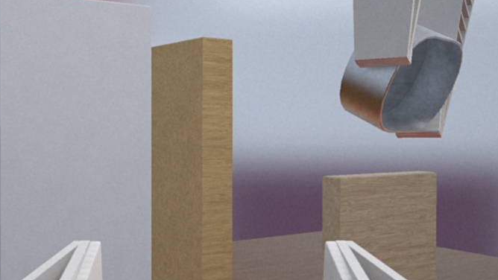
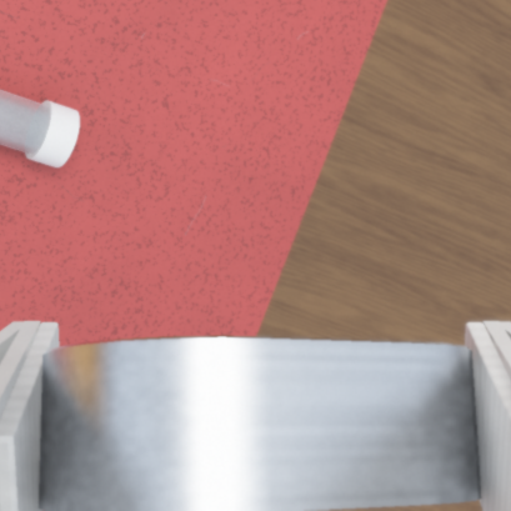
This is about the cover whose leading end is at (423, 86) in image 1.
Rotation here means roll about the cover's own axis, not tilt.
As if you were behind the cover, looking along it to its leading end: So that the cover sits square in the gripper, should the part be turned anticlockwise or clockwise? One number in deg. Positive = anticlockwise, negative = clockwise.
27.6

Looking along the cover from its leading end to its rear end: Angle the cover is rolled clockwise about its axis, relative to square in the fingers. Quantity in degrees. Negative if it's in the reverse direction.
-27.6

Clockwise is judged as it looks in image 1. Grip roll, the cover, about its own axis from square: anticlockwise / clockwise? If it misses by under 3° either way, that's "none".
anticlockwise

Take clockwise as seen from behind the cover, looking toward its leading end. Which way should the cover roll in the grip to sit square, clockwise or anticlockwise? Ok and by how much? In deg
27.6° anticlockwise
